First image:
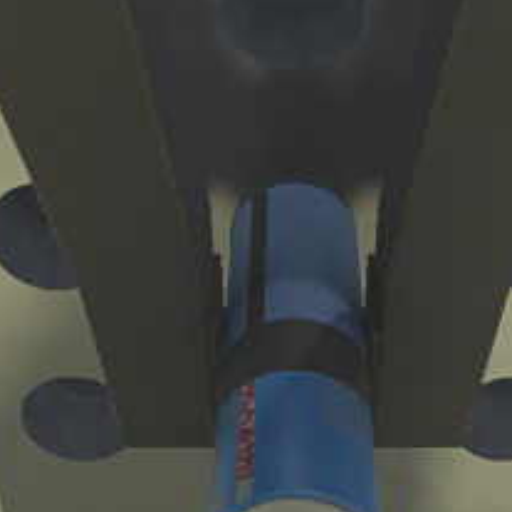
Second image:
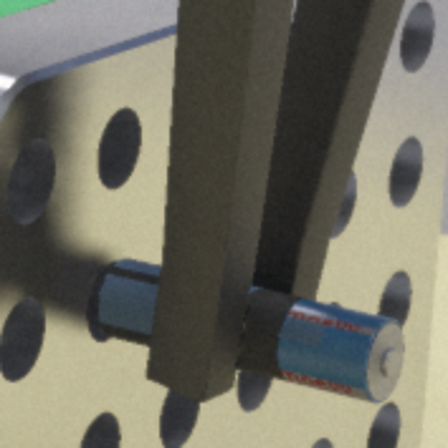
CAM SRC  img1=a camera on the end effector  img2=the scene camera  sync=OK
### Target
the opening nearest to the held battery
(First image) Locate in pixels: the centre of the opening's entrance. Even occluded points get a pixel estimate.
x=293, y=238

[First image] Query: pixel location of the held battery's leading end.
x=294, y=237

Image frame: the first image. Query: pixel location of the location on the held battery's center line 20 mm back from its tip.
x=294, y=341

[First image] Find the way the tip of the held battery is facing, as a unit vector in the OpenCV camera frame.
[0.00, -0.63, 0.78]

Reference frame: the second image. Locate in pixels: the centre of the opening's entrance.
x=109, y=301

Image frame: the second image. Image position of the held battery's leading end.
x=118, y=297

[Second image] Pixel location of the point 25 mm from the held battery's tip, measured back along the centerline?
x=248, y=328

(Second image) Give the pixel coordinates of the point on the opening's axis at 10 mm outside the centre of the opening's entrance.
x=159, y=316

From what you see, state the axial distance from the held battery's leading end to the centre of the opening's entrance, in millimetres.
1.8

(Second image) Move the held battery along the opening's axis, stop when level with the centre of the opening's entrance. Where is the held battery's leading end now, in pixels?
x=109, y=295

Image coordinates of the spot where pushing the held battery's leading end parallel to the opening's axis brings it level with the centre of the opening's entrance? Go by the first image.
x=294, y=229

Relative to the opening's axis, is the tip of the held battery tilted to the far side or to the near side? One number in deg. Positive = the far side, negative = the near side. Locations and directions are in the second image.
1

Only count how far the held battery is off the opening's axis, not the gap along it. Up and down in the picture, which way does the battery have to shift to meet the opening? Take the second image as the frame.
Down

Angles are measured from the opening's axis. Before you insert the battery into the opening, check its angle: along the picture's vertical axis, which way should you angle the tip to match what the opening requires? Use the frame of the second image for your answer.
Up

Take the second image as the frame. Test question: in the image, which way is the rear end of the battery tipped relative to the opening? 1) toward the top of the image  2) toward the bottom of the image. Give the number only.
1

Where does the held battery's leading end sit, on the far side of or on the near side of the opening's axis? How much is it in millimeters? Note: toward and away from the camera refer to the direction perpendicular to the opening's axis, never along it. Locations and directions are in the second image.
0.4 mm to the near side

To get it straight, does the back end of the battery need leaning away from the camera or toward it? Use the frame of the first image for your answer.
Away from the camera

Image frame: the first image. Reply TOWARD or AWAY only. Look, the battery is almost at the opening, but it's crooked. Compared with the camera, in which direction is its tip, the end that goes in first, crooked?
AWAY
